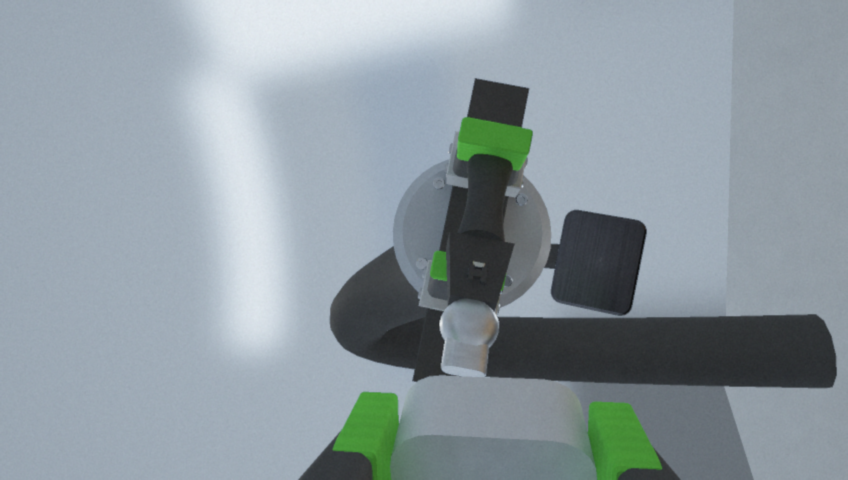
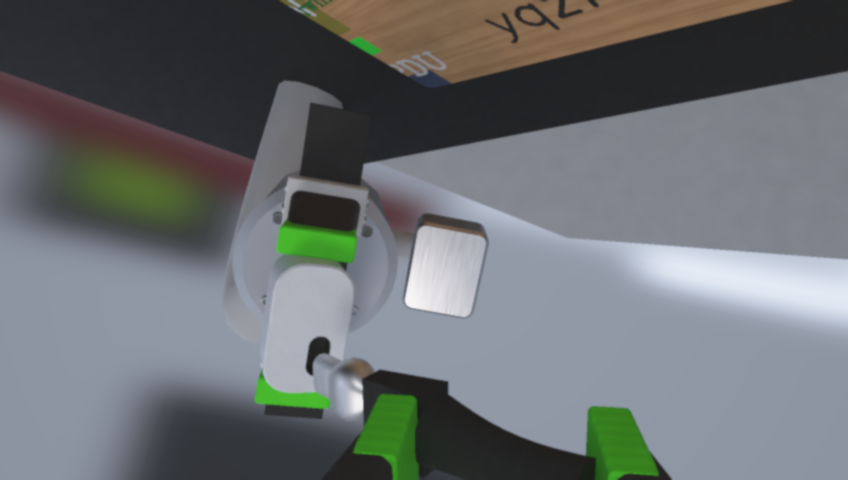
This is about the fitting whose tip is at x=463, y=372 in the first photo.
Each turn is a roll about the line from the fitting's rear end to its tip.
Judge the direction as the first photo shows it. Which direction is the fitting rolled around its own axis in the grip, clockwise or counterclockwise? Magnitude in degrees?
Counterclockwise, 2 deg

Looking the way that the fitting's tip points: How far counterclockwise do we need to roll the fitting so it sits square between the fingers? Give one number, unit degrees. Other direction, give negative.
2

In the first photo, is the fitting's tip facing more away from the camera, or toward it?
Toward

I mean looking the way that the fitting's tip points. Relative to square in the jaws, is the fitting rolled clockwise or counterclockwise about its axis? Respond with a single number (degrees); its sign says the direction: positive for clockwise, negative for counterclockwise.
2
